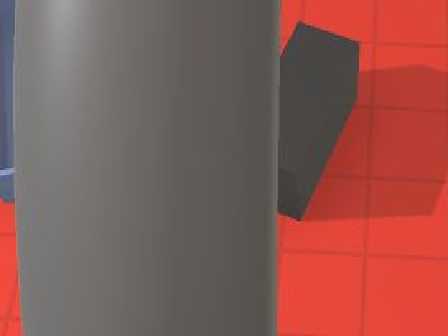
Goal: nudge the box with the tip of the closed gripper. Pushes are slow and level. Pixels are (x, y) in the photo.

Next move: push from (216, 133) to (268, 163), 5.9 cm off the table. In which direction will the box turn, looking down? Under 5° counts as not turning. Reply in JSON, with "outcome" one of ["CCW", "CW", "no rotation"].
{"outcome": "CCW"}

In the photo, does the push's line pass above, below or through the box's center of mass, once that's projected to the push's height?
Below it

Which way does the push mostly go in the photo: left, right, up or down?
right
